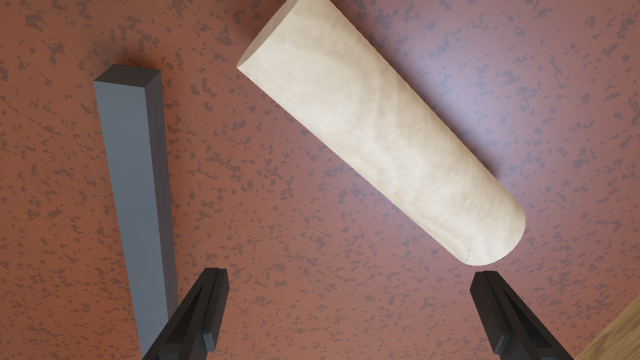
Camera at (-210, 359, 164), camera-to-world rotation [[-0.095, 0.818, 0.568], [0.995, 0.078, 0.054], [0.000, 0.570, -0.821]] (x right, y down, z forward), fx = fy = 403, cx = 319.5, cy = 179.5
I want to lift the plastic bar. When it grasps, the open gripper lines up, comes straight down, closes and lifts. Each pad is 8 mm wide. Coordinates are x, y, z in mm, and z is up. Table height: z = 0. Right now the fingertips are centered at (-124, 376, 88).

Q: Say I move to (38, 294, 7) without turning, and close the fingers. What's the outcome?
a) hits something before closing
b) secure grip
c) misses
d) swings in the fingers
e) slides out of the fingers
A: b
